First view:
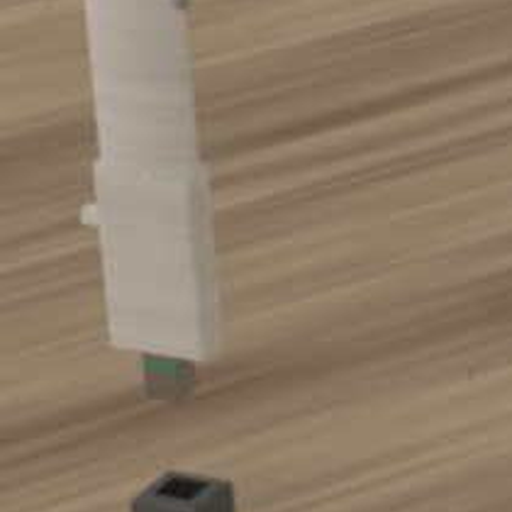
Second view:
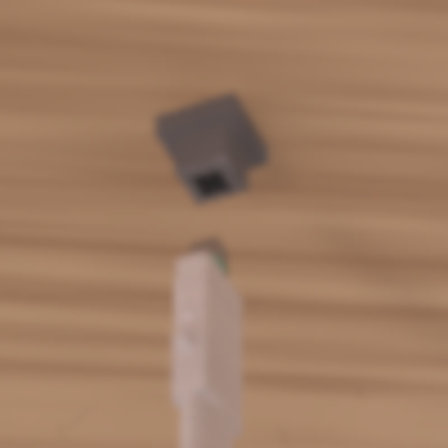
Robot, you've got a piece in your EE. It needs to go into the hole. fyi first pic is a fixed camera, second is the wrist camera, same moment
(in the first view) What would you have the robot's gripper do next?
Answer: It's lined up and straight, so slide it straight in.
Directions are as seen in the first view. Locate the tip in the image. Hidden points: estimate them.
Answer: (171, 392)
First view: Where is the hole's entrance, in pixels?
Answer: (181, 488)
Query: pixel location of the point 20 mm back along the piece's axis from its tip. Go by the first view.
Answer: (153, 198)
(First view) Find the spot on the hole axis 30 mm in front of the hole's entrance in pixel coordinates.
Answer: (155, 200)
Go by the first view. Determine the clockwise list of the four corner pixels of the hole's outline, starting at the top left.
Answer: (152, 493), (173, 476), (210, 483), (189, 500)
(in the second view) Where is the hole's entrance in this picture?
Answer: (211, 183)
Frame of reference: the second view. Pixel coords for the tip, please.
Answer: (209, 247)
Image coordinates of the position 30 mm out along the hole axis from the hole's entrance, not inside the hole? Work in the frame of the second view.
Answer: (209, 388)
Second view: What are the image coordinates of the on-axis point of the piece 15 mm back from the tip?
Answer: (208, 352)
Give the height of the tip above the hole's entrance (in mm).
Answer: 10.2
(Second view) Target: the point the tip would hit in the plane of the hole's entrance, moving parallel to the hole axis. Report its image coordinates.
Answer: (210, 183)
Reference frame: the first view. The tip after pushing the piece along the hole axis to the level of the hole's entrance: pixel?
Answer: (180, 489)
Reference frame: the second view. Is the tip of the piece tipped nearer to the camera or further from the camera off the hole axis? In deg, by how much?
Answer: 0 degrees
